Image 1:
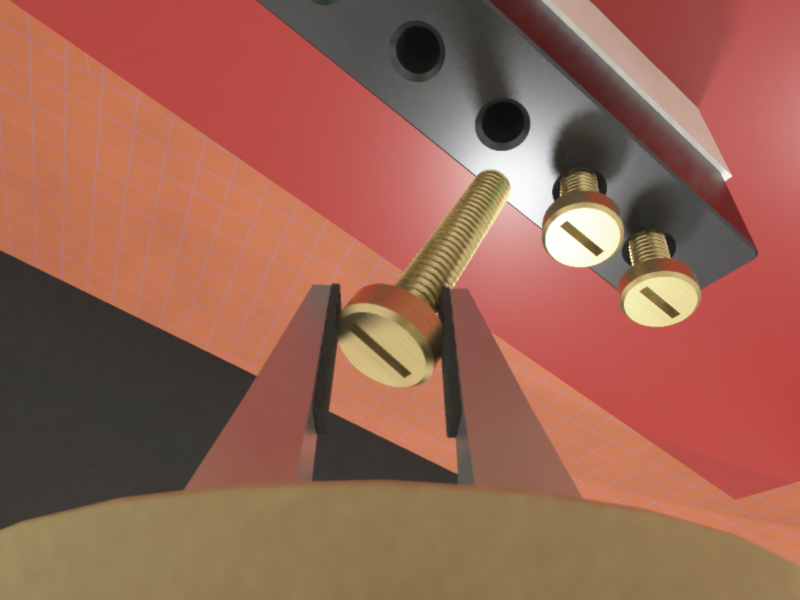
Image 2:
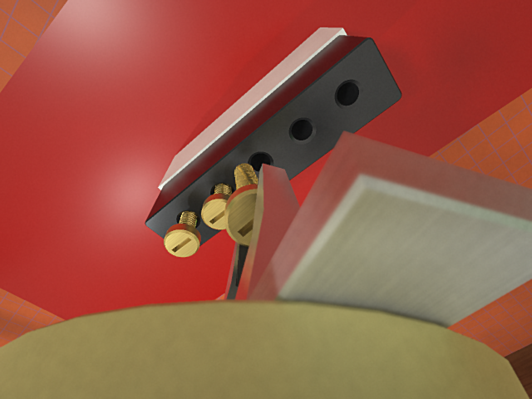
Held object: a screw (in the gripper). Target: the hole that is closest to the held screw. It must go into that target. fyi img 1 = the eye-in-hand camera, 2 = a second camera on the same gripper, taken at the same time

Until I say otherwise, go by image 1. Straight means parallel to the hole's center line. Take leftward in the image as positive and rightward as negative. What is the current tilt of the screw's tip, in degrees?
-13°
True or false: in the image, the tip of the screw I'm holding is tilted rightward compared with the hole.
True
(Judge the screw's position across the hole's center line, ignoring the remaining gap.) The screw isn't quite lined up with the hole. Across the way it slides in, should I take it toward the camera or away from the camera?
toward
